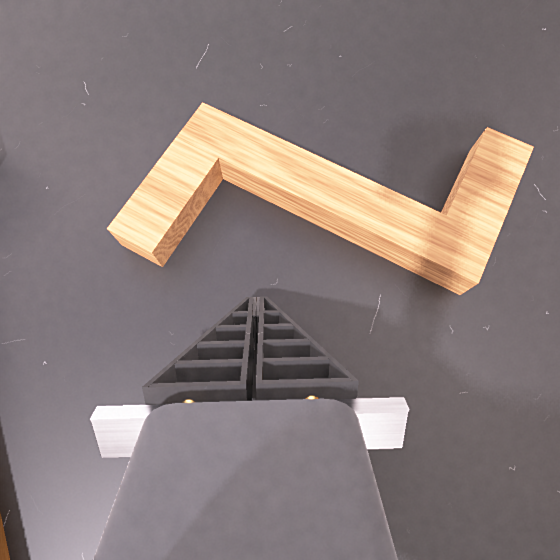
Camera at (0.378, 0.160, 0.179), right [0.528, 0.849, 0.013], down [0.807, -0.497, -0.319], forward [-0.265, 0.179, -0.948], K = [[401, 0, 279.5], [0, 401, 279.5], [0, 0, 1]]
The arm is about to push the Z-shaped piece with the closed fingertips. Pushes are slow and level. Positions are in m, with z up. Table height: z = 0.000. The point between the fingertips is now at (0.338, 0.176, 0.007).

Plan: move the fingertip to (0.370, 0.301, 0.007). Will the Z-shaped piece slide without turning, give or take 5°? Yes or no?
No

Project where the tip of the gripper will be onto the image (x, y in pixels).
(518, 233)

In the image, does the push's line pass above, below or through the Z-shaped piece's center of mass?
Below it

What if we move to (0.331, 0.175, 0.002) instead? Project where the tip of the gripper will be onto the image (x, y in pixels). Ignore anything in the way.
(248, 303)
